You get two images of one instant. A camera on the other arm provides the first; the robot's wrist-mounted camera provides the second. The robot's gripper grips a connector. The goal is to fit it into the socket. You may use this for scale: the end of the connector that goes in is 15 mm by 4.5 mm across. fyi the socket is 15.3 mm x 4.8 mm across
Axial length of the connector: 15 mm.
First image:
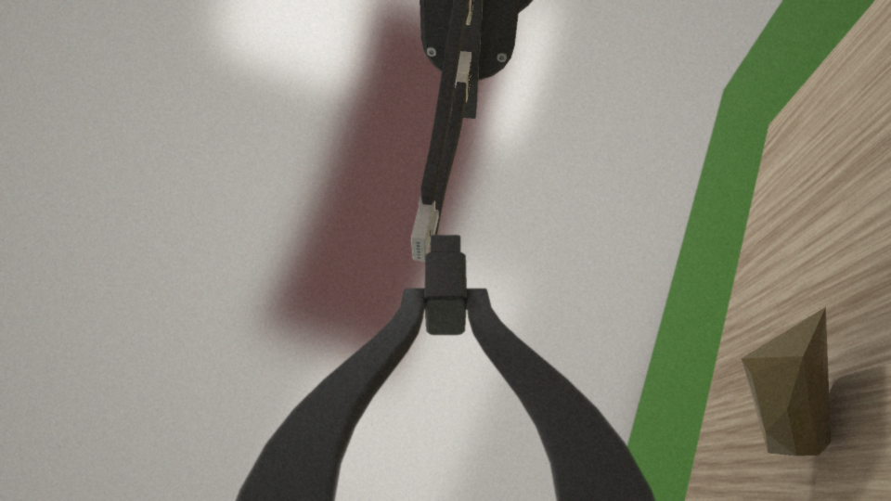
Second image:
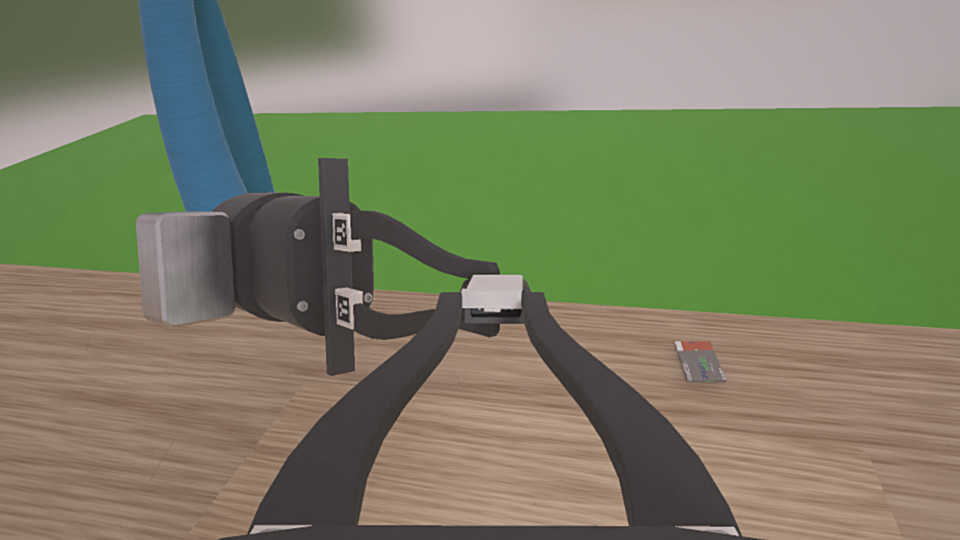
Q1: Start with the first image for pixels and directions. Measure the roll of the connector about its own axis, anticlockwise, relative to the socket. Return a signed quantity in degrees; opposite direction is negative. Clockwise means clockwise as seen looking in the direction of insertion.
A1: +1

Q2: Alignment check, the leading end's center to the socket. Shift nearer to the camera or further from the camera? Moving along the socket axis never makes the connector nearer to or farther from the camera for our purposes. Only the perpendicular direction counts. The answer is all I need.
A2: Nearer

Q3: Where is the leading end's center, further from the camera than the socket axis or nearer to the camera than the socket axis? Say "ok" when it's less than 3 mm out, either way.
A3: ok

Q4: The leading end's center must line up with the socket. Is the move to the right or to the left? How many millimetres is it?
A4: Right, 8.8 mm

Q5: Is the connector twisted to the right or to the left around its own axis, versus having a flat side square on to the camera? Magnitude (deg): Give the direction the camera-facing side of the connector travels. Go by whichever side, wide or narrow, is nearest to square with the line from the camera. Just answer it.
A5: Left, 8 deg

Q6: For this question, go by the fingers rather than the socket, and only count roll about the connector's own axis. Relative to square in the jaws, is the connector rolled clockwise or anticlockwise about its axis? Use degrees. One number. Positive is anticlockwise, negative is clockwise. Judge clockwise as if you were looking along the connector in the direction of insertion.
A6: +2

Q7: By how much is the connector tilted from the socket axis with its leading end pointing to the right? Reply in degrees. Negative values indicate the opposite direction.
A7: -10

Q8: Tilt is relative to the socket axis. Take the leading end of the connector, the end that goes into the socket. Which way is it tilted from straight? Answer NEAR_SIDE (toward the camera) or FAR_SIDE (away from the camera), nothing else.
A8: FAR_SIDE

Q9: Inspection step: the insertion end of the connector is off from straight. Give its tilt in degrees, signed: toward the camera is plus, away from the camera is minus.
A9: -8°
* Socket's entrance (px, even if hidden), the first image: [445, 252]
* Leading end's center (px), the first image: [418, 250]
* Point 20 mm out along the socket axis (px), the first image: [445, 205]
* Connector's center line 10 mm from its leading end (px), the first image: [424, 224]
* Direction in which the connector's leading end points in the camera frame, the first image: [-0.18, 0.86, -0.48]
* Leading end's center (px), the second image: [497, 281]
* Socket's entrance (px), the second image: [495, 309]
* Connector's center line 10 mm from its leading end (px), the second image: [493, 293]
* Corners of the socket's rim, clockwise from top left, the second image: [470, 301], [520, 301], [520, 317], [470, 317]
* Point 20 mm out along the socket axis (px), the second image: [496, 323]
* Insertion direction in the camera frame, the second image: [0.02, -0.13, 0.99]
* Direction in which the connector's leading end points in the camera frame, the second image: [0.14, -0.30, 0.94]
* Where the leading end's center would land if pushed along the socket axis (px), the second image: [497, 281]
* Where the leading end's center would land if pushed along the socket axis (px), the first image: [418, 254]

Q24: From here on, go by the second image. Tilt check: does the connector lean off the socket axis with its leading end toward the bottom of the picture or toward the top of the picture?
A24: Up

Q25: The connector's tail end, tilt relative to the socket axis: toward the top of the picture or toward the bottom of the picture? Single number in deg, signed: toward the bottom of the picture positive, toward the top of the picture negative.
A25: +11
